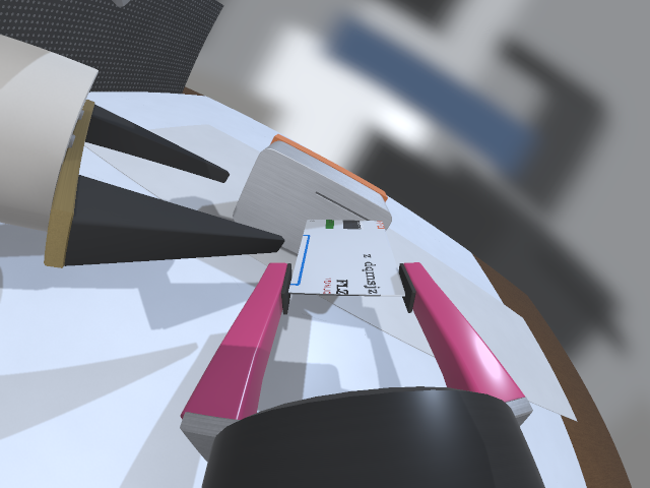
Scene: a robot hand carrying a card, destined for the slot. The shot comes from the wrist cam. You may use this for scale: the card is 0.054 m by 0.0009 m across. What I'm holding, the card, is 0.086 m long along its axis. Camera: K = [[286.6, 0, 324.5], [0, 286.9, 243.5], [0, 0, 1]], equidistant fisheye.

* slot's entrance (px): (348, 210)
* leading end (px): (344, 220)
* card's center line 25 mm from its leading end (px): (345, 235)
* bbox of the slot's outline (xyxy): [316, 192, 378, 227]
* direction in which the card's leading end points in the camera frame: [0.05, -0.47, 0.88]
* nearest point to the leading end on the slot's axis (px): (349, 213)
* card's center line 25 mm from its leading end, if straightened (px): (346, 236)
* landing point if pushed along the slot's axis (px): (344, 216)

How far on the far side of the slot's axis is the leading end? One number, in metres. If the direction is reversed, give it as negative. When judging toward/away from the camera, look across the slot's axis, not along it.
0.0047

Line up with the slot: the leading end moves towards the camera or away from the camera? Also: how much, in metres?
0.0047 m towards

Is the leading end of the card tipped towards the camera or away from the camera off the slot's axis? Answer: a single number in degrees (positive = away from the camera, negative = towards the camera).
1

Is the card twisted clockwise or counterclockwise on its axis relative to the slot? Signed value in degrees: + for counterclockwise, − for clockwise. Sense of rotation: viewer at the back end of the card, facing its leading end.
29

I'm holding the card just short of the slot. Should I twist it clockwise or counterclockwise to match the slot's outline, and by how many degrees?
Clockwise, 29 degrees.
